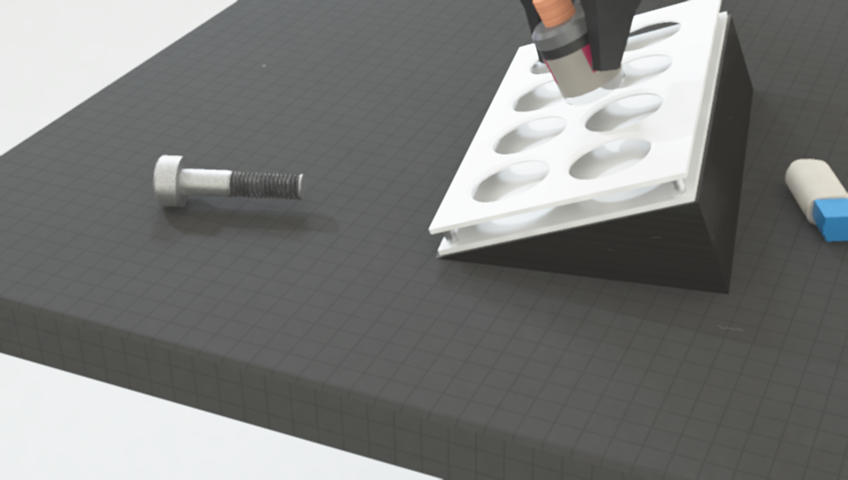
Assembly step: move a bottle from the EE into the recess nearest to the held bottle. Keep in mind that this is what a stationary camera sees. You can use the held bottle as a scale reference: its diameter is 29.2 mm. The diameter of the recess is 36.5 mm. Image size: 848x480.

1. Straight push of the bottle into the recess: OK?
Not yet. Tilt the bottle's tail end 7° right, pivoting on its leading end. Shift the bottle 7.6 mm right and 2.6 mm away from the camera. Then guide it straight in.
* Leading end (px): (597,90)
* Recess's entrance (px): (622,109)
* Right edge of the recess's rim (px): (661,95)
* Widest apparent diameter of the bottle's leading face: 58 px
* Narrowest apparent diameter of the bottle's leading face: 18 px
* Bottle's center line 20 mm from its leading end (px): (577,51)
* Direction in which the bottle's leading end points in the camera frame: [0.48, 0.81, 0.35]
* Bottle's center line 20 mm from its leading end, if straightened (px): (582,49)
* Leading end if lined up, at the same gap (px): (613,82)
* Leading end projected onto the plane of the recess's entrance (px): (606,117)
